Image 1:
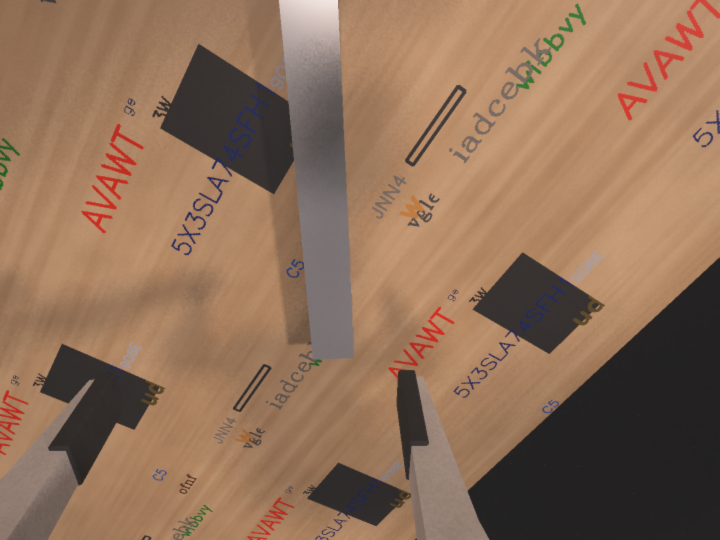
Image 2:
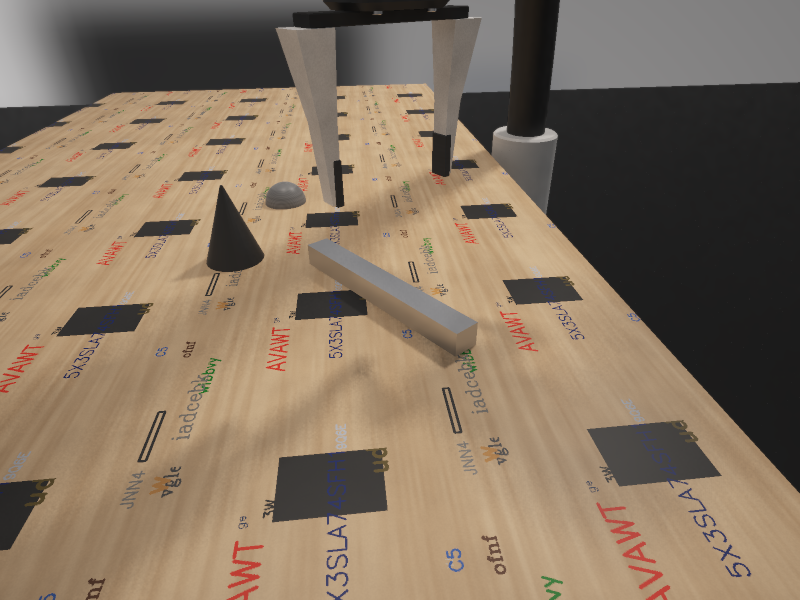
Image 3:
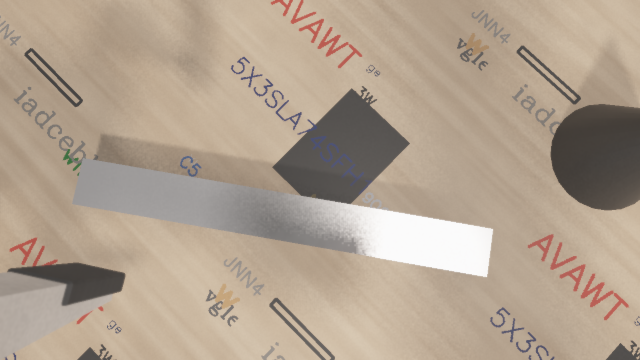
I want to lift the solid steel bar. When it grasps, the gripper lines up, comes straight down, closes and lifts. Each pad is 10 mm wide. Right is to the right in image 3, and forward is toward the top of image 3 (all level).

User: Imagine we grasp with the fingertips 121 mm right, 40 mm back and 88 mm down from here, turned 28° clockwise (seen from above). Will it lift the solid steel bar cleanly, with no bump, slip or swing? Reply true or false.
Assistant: false
